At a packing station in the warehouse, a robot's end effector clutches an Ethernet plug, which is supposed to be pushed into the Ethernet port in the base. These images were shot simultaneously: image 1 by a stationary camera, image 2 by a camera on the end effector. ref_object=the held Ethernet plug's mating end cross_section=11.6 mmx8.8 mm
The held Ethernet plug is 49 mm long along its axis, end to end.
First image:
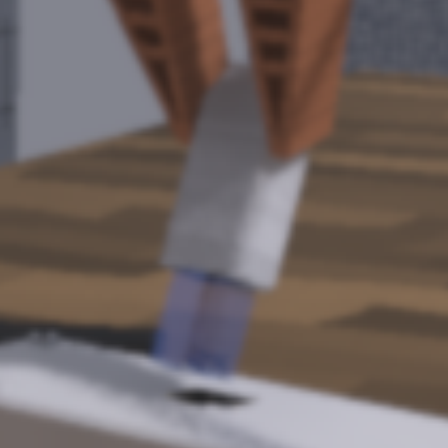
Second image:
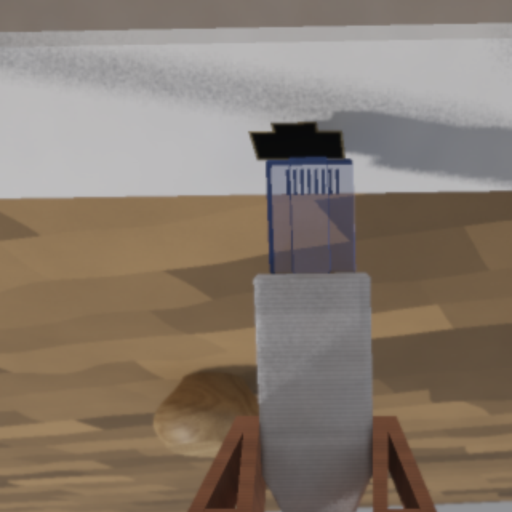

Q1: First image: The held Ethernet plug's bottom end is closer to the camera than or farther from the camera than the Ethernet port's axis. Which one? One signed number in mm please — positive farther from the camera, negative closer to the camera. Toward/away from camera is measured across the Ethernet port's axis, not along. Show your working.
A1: The first image: tip at (190,372), Ethernet port at (212,397)
The second image: tip at (310,162), Ethernet port at (298,145)
Let g be the gap along the axis, d the offset away from the first image's camera, and s the offset to the right in the first image
s ≈ -3.4 mm
In the first image it looks 3.8 mm out along the axis: 0.98 g + 0.22 d = 3.8
In the second image it looks 1.7 mm across the axis (right is positive): 0.72 d - 0.69 s = 1.7
Solving: g = 4.1 mm, d = -0.9 mm
Answer: -0.9
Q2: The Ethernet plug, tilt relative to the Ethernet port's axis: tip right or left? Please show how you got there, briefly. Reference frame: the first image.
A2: Tip at (190,372)
30 mm back along its center line: (240,185)
If it were straight, that would be at (195,179)
The difference has a component of 45.4 px right
At about 6.5 px/mm, that's 45.4 / 6.5 = 7.0 mm
Its rear end leans asin(7.0 / 30) = 13° that way, so its tip points left
Answer: Left
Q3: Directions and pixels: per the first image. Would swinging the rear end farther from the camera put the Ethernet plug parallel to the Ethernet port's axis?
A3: No
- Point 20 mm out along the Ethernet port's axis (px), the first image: (215,270)
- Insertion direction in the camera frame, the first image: [-0.02, 0.99, 0.15]
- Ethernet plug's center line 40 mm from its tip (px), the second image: (318,449)
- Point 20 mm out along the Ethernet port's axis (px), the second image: (296,280)
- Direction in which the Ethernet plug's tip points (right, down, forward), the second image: [-0.02, -0.98, -0.18]
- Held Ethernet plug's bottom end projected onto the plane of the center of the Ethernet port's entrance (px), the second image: (310,134)
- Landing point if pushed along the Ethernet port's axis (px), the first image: (190,398)
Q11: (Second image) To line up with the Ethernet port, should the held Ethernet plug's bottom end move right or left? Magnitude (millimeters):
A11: Left, 1.7 mm
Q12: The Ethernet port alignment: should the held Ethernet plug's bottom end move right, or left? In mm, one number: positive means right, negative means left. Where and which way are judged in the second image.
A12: -1.7
